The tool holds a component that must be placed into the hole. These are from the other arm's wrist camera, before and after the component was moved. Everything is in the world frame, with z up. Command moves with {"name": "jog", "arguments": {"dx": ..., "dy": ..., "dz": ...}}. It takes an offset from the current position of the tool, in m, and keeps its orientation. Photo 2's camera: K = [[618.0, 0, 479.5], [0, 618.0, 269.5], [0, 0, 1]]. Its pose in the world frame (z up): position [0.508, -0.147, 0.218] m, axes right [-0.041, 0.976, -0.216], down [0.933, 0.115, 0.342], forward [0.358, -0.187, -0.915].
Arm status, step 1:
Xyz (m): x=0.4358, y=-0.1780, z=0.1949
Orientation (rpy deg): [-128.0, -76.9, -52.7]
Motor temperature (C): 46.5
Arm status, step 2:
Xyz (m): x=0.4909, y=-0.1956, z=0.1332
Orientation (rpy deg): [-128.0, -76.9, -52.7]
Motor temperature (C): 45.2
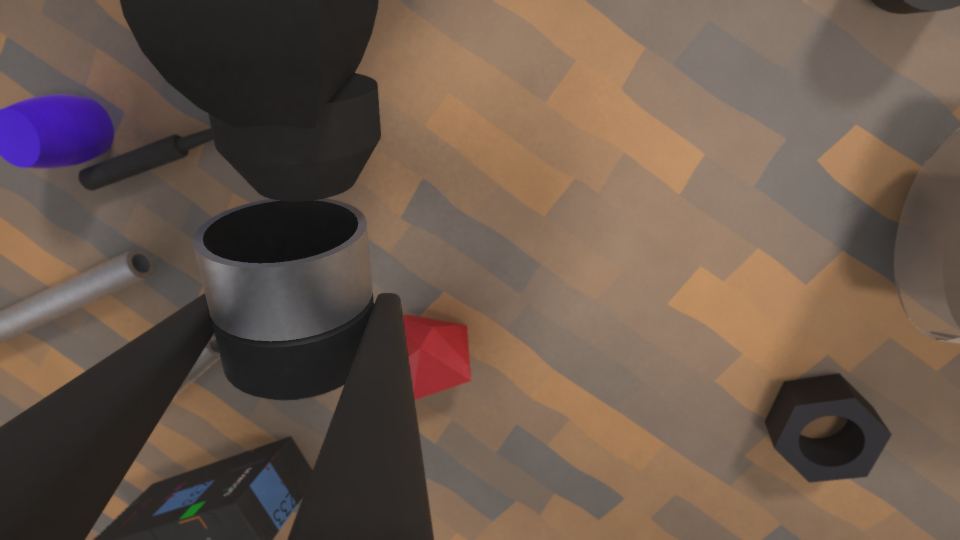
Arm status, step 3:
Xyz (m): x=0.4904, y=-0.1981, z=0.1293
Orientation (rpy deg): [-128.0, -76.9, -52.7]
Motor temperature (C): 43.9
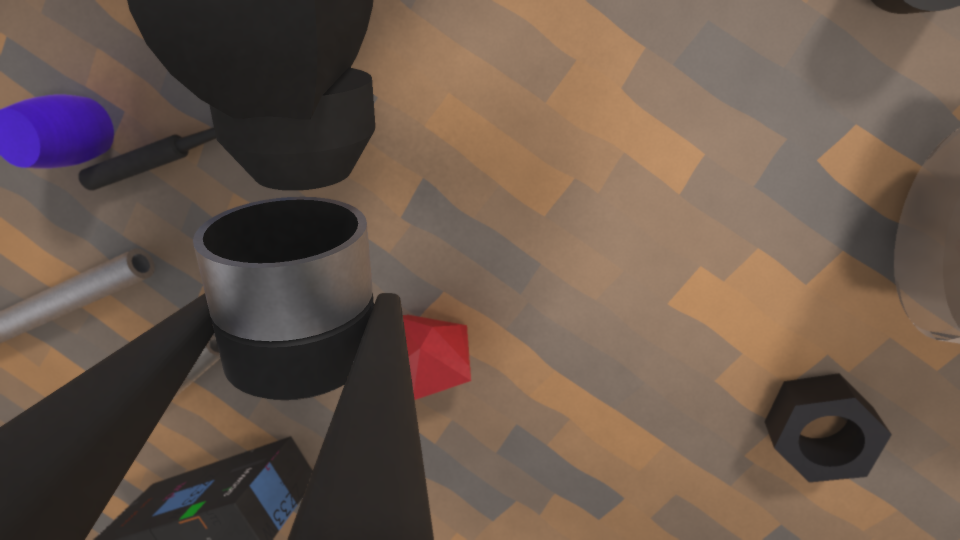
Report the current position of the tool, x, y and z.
x=0.4904, y=-0.1981, z=0.1293
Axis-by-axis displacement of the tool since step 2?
x=-0.0005, y=-0.0025, z=-0.0039
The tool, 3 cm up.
{"name": "jog", "arguments": {"dx": 0.0000, "dy": 0.0000, "dz": 0.0300}}
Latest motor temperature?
43.9 C
